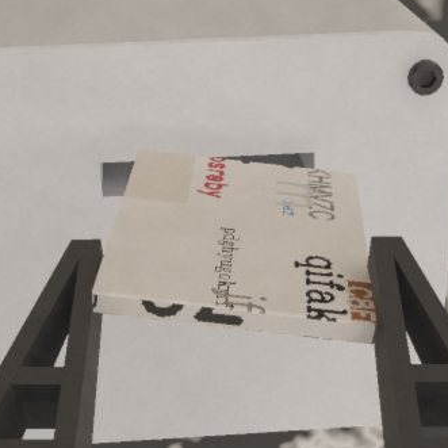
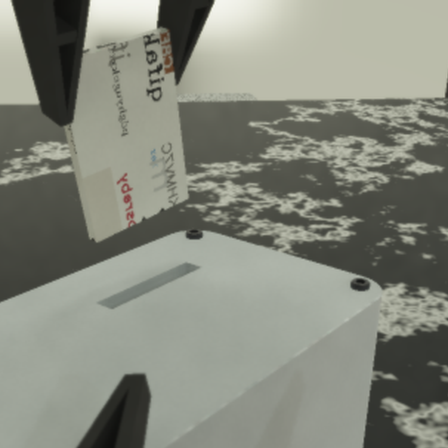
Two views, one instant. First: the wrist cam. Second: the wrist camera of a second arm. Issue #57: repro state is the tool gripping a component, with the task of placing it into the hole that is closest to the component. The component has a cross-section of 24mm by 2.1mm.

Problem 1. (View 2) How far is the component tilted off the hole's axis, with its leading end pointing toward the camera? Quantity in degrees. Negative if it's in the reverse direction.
-7
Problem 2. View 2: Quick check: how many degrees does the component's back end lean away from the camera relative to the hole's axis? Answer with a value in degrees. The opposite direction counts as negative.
-7
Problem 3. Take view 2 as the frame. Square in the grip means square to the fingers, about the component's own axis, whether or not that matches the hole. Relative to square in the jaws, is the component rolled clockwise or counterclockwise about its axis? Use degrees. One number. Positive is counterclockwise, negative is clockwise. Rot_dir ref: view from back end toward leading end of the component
-7
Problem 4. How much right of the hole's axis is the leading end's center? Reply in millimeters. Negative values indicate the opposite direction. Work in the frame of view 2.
-1
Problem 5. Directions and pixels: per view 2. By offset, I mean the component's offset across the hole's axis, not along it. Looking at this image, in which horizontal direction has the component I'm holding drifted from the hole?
To the left.
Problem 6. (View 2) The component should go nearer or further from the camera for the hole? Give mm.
Nearer, 6 mm.
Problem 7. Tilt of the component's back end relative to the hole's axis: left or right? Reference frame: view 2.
left
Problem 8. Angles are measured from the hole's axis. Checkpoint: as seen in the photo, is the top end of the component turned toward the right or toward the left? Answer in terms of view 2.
left
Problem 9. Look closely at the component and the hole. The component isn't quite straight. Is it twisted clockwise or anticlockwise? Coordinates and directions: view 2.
clockwise
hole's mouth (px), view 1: [208, 174]
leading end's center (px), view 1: [246, 169]
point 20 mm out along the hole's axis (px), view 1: [223, 242]
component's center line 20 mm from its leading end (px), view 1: [238, 252]
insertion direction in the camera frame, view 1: [-0.08, -0.48, 0.87]
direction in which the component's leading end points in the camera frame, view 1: [0.07, -0.51, 0.85]
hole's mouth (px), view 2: [151, 284]
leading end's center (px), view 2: [141, 218]
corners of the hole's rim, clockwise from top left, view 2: [95, 303], [186, 262], [201, 267], [111, 309]
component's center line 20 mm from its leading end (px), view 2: [124, 116]
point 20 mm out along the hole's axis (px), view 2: [144, 184]
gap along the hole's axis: 12 mm
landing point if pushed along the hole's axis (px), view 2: [145, 273]
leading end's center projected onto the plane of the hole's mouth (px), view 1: [235, 135]
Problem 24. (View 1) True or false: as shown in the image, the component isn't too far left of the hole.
True
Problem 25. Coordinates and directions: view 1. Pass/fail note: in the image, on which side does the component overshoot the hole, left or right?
Right
